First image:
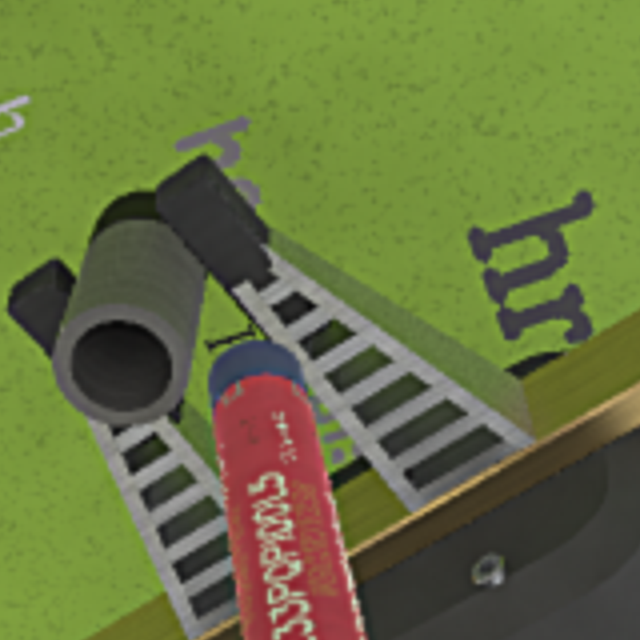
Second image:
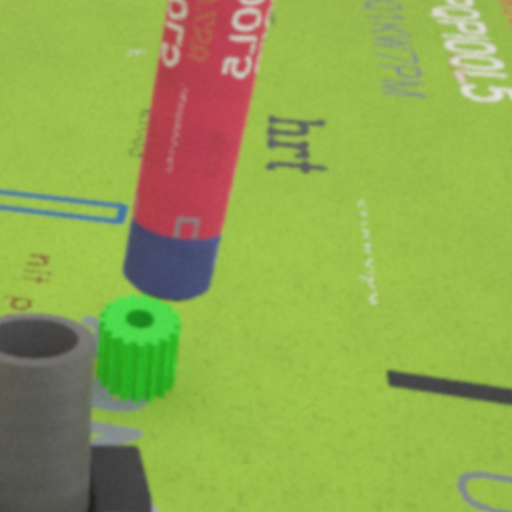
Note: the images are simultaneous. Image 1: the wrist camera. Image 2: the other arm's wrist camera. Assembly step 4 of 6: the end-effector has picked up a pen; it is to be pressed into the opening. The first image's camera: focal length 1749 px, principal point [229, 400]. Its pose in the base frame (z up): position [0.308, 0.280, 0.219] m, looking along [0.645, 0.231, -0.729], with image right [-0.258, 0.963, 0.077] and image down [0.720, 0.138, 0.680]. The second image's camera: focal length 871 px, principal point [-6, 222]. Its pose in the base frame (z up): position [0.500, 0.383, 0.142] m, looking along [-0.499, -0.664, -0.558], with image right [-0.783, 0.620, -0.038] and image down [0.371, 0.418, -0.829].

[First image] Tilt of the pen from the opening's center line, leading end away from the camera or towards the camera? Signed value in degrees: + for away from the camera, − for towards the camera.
-1.0
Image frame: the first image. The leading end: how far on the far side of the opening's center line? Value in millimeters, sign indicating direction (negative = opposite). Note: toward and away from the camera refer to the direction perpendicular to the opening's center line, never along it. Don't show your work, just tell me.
-7.3
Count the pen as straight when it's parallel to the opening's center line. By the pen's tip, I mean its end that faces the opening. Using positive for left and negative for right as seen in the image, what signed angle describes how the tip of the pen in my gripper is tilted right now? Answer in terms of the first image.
8.6°
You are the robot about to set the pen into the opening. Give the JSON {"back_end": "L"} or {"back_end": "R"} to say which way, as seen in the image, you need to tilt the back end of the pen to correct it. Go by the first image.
{"back_end": "L"}
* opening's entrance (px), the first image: [121, 366]
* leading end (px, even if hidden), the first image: [255, 377]
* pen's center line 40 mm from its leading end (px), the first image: [295, 594]
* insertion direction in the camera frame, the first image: [0.06, -0.48, 0.87]
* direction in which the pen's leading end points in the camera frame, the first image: [-0.08, -0.52, 0.85]
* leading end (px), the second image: [164, 283]
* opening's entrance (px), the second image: [32, 337]
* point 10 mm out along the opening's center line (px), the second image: [33, 267]
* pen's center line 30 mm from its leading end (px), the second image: [211, 42]
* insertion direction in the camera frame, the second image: [0.00, 0.95, 0.30]
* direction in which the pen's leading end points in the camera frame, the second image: [-0.09, 0.91, 0.42]
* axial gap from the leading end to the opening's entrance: 10.3 mm
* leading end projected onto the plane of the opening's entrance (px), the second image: [159, 359]
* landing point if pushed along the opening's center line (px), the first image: [259, 336]
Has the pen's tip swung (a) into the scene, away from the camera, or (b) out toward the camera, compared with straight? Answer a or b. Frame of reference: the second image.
a
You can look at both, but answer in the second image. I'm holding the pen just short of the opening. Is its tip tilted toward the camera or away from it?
Away from the camera.
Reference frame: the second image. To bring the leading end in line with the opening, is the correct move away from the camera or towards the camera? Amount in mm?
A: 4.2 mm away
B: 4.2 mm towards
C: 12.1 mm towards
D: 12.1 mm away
A
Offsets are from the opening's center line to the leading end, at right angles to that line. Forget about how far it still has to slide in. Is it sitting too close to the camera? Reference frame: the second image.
Yes
